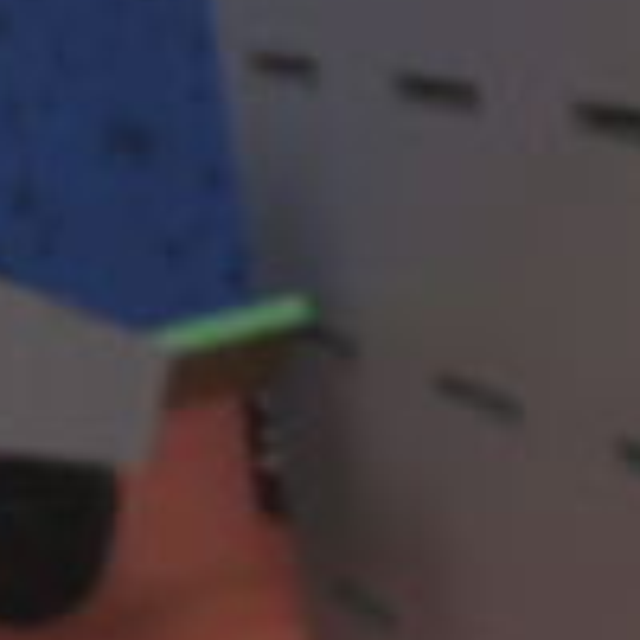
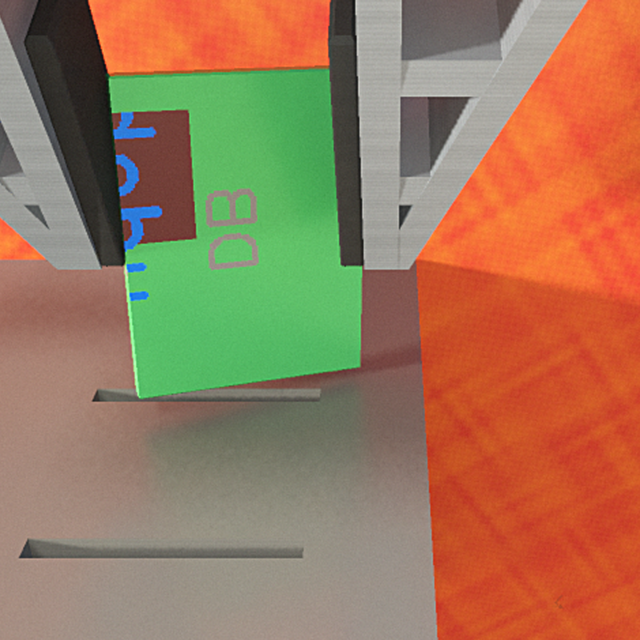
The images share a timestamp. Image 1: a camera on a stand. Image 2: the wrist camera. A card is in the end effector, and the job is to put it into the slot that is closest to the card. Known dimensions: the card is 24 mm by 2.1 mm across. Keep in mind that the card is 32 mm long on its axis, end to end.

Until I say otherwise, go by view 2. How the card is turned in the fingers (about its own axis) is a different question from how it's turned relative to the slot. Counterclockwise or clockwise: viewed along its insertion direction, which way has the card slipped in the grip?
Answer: It has slipped counterclockwise in the grip.

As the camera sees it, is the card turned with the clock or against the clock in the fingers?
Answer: against

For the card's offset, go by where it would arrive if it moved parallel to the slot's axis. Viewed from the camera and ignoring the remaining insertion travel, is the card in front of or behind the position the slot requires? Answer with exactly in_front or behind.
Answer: in_front

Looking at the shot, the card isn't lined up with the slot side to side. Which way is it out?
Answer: Right

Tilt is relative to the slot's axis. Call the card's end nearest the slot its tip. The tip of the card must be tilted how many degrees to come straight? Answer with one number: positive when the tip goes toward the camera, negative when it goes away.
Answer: -5°

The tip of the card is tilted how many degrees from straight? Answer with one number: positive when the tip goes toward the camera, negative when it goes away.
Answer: +5°

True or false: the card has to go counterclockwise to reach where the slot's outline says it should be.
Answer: False.

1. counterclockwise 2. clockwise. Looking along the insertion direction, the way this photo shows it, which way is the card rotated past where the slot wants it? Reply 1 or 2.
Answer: 1

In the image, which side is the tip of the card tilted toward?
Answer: Left

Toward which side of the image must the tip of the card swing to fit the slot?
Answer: Right
